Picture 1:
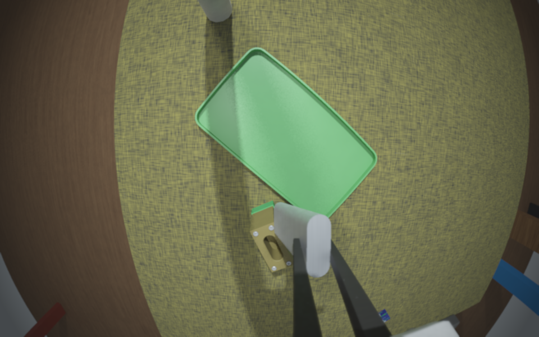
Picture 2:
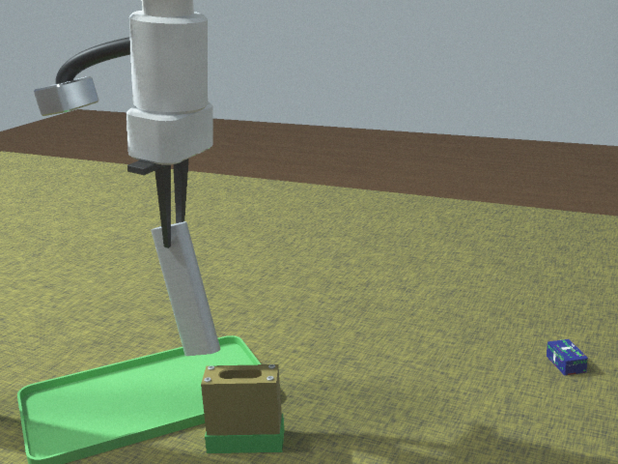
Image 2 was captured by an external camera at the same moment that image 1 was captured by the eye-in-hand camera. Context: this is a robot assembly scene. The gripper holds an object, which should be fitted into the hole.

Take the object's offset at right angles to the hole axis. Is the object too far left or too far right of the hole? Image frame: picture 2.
left
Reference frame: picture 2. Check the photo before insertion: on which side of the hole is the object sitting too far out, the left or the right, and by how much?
The left, 32.5 mm
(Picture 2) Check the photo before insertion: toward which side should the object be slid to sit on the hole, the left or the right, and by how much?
The right, 32.5 mm
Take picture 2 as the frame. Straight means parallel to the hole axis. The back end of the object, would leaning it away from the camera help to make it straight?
No
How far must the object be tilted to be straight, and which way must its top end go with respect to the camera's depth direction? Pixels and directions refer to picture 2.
15 degrees, top end toward the camera
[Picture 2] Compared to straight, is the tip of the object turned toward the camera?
Yes
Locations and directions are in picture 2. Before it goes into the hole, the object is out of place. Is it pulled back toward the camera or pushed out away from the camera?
Pushed out
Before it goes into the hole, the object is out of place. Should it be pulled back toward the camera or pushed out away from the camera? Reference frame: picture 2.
Pulled back
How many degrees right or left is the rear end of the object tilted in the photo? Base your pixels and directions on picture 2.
9° left.
